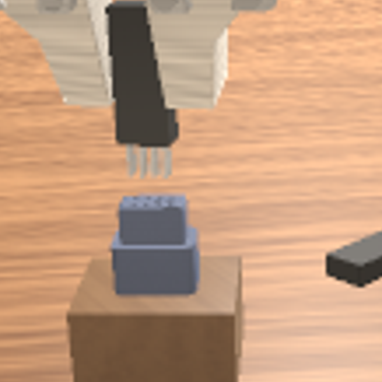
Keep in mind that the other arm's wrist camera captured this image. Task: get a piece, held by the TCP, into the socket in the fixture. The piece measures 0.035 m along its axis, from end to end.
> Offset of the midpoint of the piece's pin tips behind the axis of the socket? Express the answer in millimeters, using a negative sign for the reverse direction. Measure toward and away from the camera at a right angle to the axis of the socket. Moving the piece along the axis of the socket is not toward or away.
0.0
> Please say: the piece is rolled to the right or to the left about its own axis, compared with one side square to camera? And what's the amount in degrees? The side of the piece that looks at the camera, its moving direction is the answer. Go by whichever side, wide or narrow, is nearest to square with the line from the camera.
Unclear from this view: probably between 39 degrees left and 1 degree right. A closer look or another angle would help.
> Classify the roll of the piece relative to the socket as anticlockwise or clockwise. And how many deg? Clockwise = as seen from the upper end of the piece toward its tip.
Can't tell exactly from this view: probably between 18 degrees clockwise and 23 degrees anticlockwise. I'd look again from closer, or from another side.
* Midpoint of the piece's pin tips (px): [150, 175]
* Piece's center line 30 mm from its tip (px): [139, 28]
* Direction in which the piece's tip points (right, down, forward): [0.05, 0.91, 0.40]
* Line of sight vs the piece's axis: 71 degrees
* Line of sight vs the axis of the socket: 70 degrees
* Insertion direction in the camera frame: [0.05, 0.91, 0.40]
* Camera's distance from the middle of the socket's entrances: 22.2 cm
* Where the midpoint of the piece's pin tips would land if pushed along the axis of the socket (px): [152, 201]
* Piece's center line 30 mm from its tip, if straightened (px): [139, 28]
